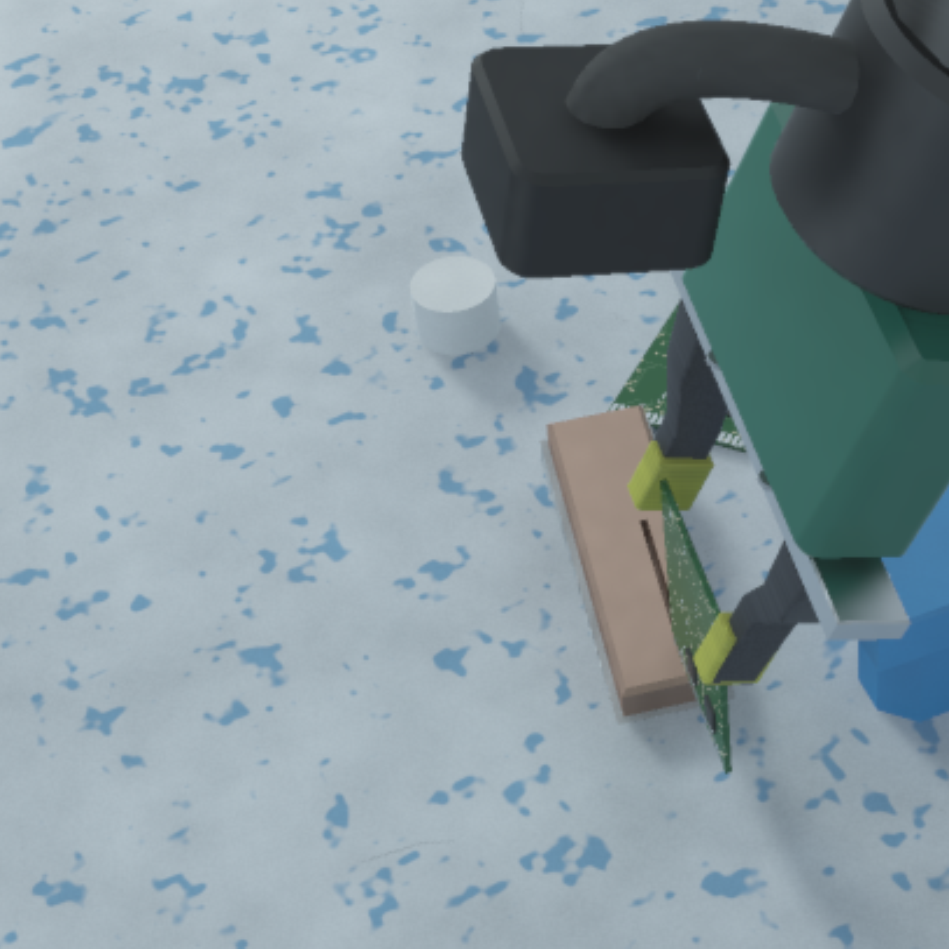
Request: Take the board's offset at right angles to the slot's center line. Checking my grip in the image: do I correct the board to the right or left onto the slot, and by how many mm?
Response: Left, 8 mm
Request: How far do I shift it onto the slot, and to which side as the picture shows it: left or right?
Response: 8 mm to the left
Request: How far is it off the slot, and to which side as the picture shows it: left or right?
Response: 8 mm to the right
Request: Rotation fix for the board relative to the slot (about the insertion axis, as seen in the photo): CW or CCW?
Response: CW
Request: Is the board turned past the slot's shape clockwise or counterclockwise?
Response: counterclockwise
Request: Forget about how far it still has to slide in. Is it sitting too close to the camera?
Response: Yes
